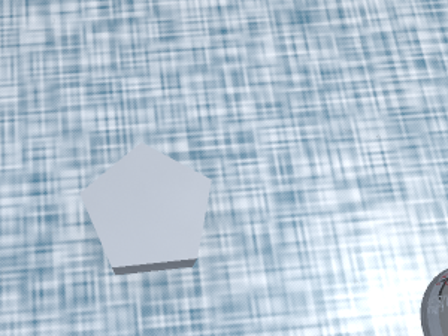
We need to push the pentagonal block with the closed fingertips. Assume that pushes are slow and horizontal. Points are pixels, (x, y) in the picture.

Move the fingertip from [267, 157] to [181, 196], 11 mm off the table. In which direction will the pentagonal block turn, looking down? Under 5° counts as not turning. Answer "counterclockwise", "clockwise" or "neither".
neither
